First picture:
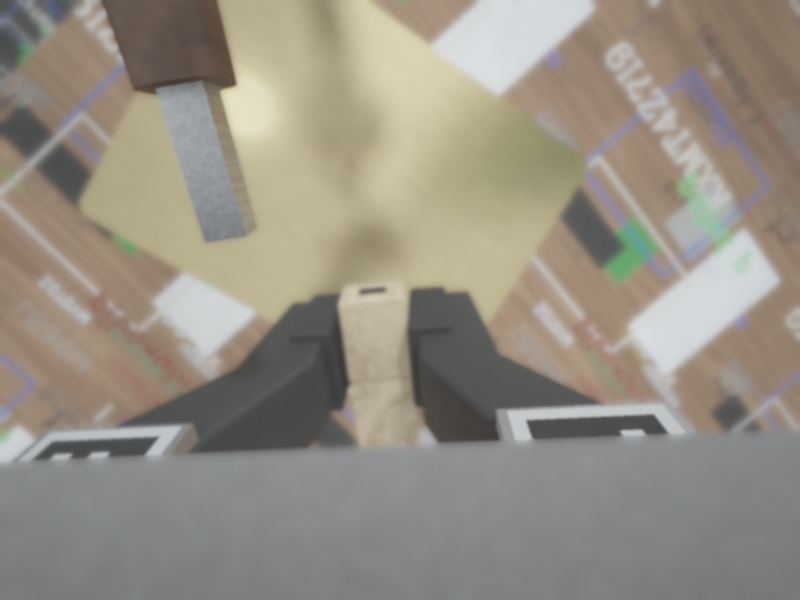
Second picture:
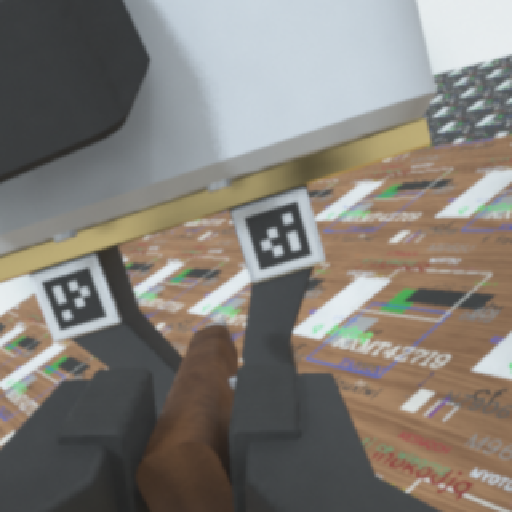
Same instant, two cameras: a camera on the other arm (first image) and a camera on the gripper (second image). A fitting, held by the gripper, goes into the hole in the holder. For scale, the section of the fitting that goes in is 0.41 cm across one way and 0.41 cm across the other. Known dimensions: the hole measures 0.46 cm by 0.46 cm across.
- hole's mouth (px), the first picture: (372, 290)
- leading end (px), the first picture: (232, 236)
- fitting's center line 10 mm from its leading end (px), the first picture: (201, 129)
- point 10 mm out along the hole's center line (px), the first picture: (365, 234)
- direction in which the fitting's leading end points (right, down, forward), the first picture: [0.15, 0.93, 0.35]
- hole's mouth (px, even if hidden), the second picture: (230, 436)
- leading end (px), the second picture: (218, 330)
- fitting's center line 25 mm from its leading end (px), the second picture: (211, 367)
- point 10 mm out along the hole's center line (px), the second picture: (227, 457)
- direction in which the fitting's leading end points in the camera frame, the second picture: [0.02, -0.32, 0.95]
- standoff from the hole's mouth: 15.1 mm
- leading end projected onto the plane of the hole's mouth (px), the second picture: (223, 308)
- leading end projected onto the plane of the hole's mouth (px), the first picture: (261, 372)

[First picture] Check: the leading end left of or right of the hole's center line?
left

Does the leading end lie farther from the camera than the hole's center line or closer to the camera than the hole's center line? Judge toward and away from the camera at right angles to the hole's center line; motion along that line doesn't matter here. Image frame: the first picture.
closer

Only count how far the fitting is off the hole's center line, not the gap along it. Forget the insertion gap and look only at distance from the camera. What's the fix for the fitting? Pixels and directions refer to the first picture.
Move it away from the camera.

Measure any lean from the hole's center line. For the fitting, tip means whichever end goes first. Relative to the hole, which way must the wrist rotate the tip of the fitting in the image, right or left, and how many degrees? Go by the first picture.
Left, 4 degrees

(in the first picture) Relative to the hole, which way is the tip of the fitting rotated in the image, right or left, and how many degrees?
Right, 4 degrees

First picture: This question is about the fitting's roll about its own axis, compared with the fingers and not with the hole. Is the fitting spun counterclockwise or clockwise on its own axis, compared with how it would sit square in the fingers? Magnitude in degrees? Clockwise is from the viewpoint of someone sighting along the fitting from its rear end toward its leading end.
20 degrees counterclockwise

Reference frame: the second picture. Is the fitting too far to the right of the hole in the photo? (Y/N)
N

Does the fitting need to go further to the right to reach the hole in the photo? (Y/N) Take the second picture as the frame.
Y

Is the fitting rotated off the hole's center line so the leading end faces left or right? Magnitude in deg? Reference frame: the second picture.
1 degree left

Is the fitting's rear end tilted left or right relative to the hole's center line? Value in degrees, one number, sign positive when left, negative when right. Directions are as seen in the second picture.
-1

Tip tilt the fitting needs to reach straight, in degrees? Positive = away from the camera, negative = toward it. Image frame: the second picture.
-5°
